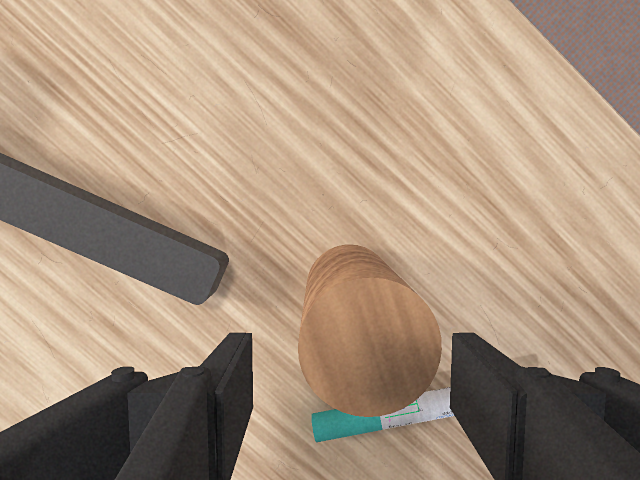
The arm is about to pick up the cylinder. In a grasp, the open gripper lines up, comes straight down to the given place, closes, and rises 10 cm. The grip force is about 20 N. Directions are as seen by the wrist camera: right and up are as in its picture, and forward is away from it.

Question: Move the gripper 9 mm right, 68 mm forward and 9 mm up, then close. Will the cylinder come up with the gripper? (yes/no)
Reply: yes
